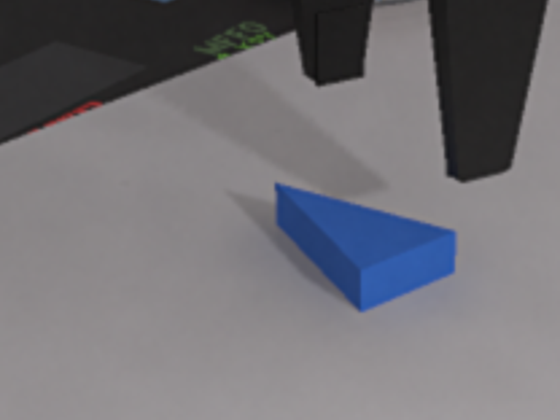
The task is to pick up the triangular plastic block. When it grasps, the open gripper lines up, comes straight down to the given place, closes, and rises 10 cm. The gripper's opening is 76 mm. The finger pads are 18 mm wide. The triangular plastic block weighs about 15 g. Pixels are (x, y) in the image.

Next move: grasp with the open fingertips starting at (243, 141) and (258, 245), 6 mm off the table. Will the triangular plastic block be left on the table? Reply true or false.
true
